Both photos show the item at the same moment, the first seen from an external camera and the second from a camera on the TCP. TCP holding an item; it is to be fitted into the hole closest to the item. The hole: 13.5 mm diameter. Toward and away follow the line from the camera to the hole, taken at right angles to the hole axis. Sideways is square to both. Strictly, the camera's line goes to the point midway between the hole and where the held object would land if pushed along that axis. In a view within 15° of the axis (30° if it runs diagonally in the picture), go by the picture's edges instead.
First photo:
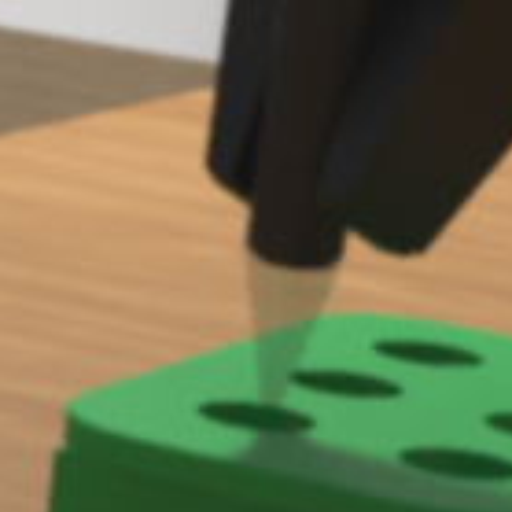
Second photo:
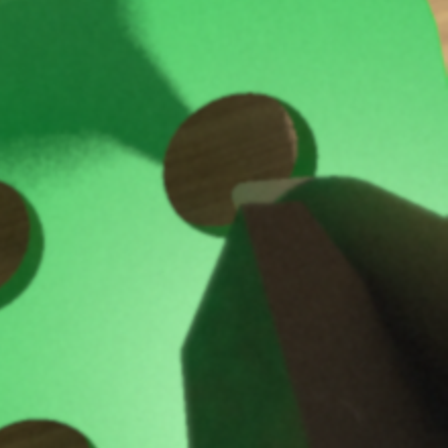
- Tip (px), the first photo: [270, 403]
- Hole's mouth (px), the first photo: [256, 416]
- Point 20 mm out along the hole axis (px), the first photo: [277, 245]
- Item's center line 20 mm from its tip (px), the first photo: [295, 238]
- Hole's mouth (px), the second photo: [239, 166]
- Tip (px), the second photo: [244, 194]
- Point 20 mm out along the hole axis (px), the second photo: [359, 235]
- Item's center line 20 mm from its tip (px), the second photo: [340, 250]
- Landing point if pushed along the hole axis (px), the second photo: [237, 190]
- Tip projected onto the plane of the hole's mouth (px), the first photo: [269, 414]
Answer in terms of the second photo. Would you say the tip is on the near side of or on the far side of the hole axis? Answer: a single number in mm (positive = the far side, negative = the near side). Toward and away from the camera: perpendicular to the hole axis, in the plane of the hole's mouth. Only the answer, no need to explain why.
1.2
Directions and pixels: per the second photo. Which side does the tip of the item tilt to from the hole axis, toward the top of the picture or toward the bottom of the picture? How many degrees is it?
1 degree down
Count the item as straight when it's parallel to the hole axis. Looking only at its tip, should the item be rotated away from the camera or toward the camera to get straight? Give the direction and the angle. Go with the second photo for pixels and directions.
Toward the camera, 7°
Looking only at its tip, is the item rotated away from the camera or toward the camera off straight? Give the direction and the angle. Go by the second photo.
Away from the camera, 7°
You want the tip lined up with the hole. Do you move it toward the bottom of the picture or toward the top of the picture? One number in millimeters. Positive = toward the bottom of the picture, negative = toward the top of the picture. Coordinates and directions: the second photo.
-1.9
